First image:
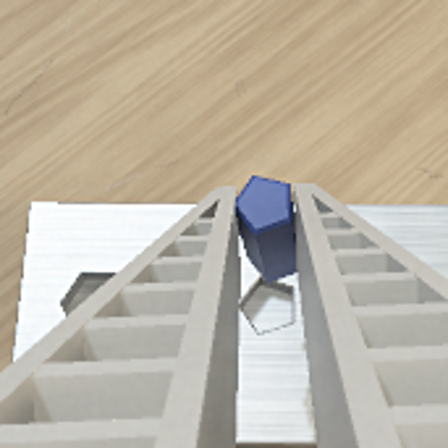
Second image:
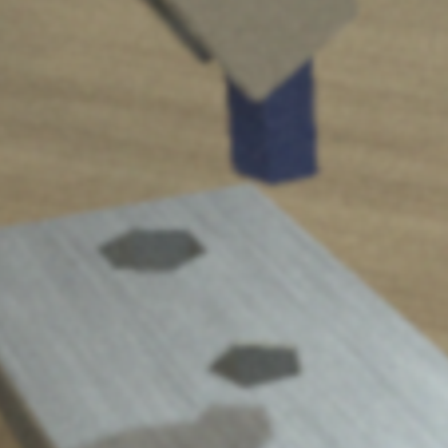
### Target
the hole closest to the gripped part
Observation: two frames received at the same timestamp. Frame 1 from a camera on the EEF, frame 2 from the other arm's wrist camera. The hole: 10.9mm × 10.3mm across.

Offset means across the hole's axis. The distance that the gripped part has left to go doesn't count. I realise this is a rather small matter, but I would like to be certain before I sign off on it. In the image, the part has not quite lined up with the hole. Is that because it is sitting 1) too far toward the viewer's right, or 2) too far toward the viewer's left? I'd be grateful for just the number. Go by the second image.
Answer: 1
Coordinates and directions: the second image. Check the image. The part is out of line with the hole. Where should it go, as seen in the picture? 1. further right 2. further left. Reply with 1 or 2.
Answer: 2
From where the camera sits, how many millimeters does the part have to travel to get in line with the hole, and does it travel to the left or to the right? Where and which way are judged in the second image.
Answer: 3.2 mm, to the left
